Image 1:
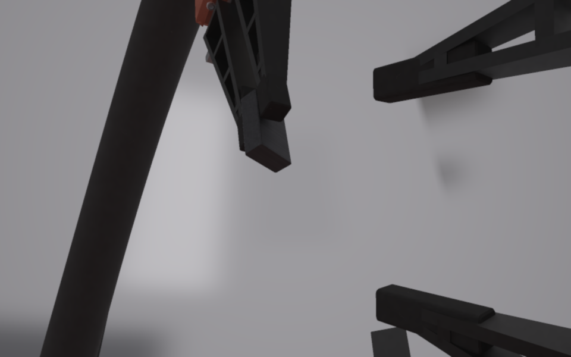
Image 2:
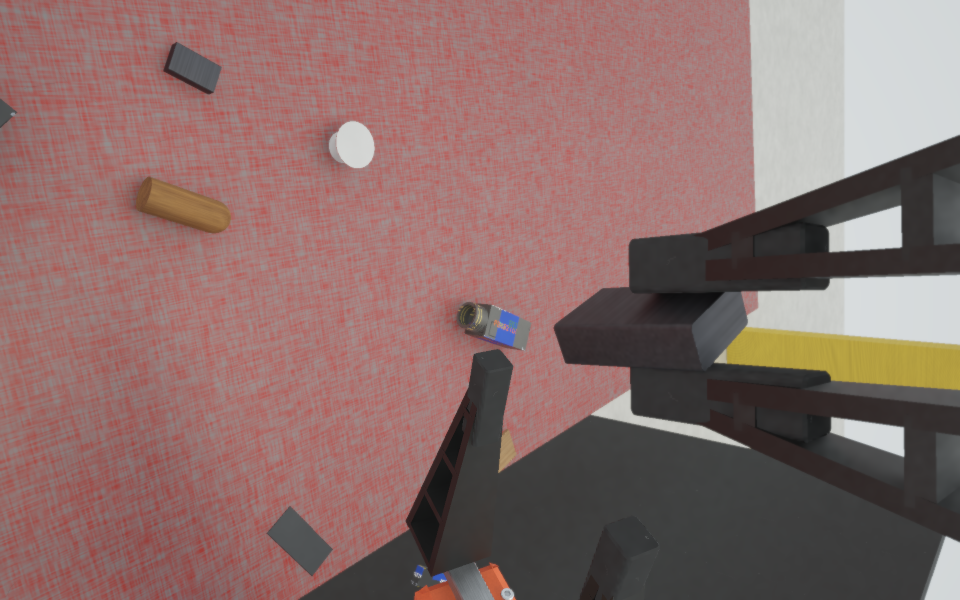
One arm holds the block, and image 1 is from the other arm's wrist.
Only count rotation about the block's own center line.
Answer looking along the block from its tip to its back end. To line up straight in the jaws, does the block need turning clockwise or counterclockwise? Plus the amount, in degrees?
24° counterclockwise

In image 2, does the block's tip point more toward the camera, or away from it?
Away
